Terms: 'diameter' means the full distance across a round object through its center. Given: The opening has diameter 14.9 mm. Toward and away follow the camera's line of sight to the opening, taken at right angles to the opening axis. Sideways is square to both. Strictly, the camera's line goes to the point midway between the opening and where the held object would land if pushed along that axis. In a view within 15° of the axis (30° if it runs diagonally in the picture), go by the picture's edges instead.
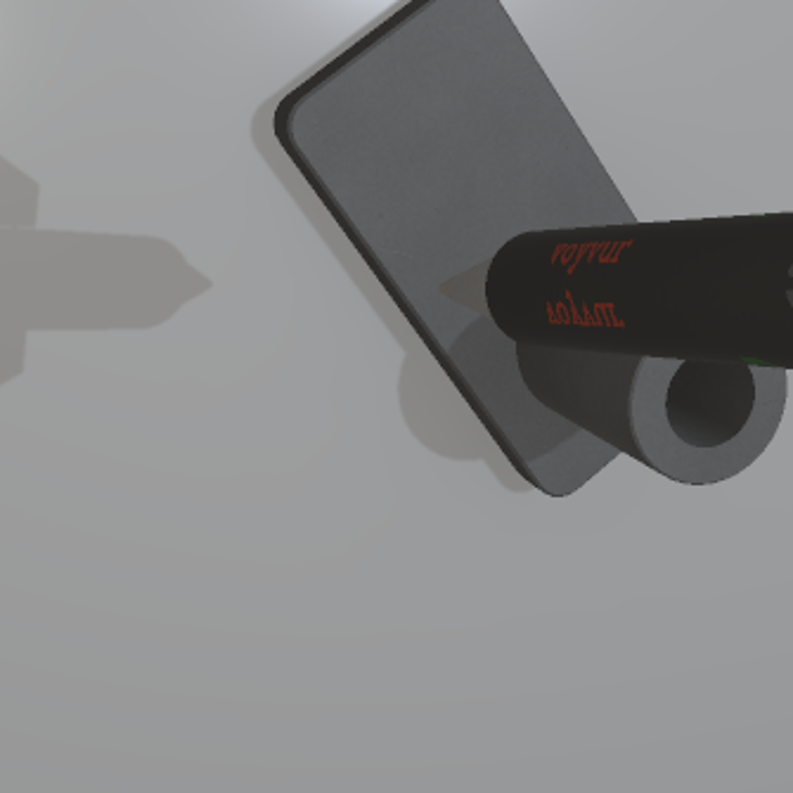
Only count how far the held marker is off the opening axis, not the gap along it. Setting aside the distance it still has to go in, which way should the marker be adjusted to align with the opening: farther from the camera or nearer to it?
Farther

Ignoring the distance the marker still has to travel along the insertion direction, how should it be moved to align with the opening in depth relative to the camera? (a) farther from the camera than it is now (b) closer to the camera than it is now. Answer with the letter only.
a

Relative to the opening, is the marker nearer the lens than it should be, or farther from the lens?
Nearer

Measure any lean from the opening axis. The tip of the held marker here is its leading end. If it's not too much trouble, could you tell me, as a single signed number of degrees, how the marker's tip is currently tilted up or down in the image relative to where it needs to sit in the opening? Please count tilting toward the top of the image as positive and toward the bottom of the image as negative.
-10°

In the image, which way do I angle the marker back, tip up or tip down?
Tip up

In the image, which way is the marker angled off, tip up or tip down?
Tip down
